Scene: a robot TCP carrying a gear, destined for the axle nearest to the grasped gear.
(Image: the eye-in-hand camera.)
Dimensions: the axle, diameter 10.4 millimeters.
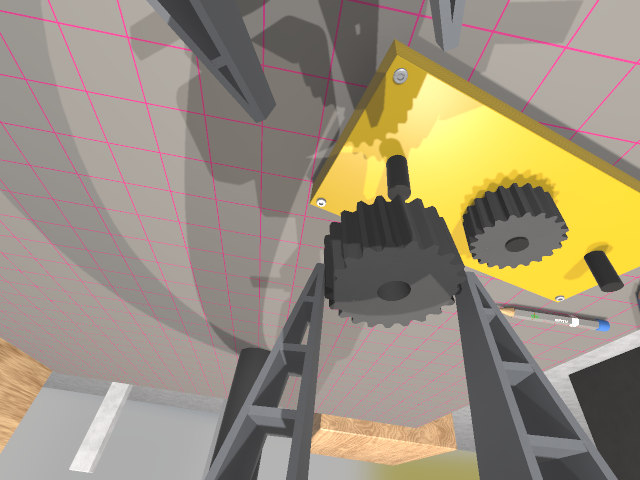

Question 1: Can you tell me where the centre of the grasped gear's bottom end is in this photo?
(384, 244)

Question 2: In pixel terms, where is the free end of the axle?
(399, 193)

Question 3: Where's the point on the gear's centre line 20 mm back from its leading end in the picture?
(393, 287)

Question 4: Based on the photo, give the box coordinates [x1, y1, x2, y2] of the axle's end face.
[387, 184, 411, 202]

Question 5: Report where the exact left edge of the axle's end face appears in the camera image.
(387, 194)

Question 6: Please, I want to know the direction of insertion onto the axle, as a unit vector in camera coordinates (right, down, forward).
[0.11, -0.76, 0.64]

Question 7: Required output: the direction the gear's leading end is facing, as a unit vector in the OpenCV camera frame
[0.00, -0.70, 0.71]

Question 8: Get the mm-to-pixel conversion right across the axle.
2.2

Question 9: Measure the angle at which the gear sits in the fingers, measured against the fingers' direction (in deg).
8°

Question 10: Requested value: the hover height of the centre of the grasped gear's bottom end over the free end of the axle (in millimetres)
37.0 mm

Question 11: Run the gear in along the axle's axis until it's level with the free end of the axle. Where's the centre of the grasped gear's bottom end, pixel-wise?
(381, 180)

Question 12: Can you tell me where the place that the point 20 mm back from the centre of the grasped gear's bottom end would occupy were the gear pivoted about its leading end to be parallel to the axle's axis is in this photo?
(385, 290)

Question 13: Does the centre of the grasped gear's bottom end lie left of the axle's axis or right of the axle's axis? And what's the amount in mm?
Left, 7.3 mm

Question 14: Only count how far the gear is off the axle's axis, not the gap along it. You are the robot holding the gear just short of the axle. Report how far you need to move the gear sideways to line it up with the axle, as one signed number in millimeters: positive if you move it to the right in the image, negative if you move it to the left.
+7.3 mm

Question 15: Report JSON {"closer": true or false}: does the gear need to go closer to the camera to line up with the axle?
{"closer": false}

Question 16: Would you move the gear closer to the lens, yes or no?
No

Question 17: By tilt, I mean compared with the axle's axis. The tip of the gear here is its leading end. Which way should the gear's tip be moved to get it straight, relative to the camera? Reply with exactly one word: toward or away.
toward

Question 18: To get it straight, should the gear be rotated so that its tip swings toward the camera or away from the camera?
Toward the camera

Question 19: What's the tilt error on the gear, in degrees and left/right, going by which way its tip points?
7° left

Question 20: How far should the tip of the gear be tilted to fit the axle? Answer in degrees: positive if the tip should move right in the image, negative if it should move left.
+7°

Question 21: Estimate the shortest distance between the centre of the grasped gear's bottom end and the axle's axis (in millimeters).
11.2 mm
